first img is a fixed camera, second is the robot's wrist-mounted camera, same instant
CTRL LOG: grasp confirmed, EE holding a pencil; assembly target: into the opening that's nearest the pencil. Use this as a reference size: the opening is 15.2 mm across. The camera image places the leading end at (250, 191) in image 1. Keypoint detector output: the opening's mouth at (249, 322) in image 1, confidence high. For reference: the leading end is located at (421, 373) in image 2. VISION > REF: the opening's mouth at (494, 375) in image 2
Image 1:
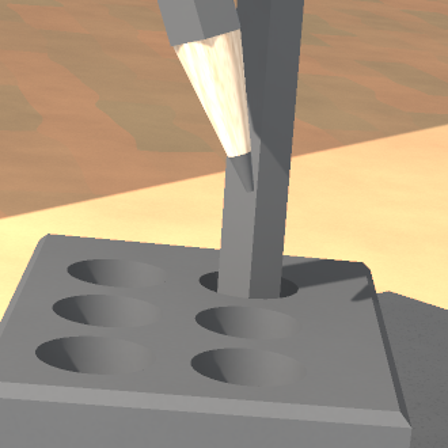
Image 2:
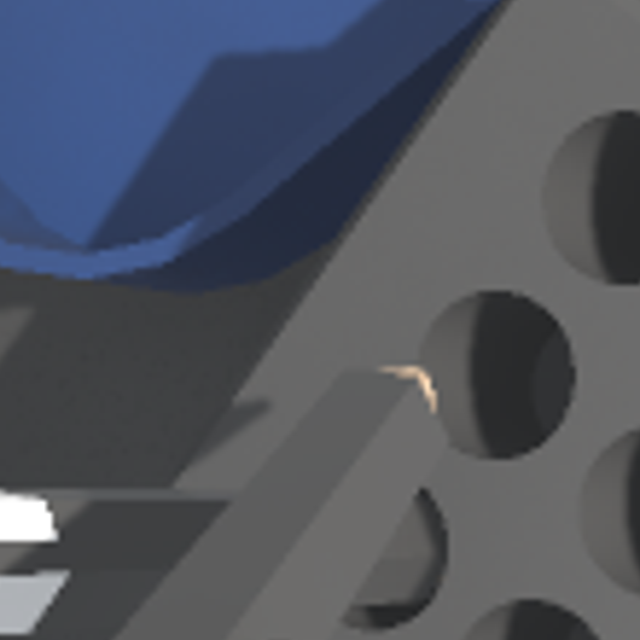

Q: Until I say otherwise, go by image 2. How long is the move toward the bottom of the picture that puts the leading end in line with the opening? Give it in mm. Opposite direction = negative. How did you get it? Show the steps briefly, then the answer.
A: Leading end at (421, 373), opening at (494, 375)
Gap along the axis ≈ 18.8 mm
Pushed straight in, it lands at (505, 382)
Its miss has a component of 6.0 px toward the bottom of the picture
Scale that way ≈ 11.23 px/mm
Offset = 6.0 / 11.23 = 0.5 mm
=> -0.5

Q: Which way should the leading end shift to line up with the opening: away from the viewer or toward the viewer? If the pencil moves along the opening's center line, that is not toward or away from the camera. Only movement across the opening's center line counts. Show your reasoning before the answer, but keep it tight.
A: Image 2: leading end at (421, 373), opening at (494, 375)
Image 1: leading end at (250, 191), opening at (249, 322)
Let g be the gap along the axis, d the offset away from image 2's camera, and s the offset downward in image 2
s ≈ 0.5 mm
In image 2 it looks 6.0 mm out along the axis: 0.37 g + 0.93 d = 6.0
In image 1 it looks 18.0 mm out along the axis: 0.96 g + 0.16 d + 0.25 s = 18.0
Solving: g = 18.8 mm, d = -1.0 mm
=> Away

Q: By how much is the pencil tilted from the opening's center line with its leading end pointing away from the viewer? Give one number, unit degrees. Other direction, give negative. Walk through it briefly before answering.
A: Leading end at (421, 373)
50 mm back along its center line: (304, 534)
If it were straight, that would be at (115, 338)
The difference has a component of 183.8 px toward the viewer
At about 13.94 px/mm, that's 183.8 / 13.94 = 13.2 mm
Its back end leans asin(13.2 / 50) = 15° that way, so its leading end points away from the viewer
=> 15

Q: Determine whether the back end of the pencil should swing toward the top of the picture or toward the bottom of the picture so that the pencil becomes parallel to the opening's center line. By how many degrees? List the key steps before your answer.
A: Leading end at (421, 373)
50 mm back along its center line: (304, 534)
If it were straight, that would be at (115, 338)
The difference has a component of 172.1 px toward the bottom of the picture
At about 15.26 px/mm, that's 172.1 / 15.26 = 11.3 mm
Its back end leans asin(11.3 / 50) = 13° that way, so its leading end points toward the top of the picture
=> Up, 13°

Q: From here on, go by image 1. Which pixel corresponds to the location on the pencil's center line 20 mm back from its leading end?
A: (208, 45)

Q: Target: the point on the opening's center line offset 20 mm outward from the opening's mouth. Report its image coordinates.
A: (259, 183)

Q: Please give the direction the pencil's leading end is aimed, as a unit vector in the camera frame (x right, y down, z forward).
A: [0.23, 0.90, 0.37]

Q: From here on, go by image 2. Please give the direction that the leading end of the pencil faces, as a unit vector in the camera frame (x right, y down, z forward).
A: [0.00, -0.32, 0.95]

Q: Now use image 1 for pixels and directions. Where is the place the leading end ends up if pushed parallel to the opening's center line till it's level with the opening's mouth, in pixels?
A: (240, 321)

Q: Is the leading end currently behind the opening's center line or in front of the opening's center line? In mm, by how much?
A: In front, 0.1 mm
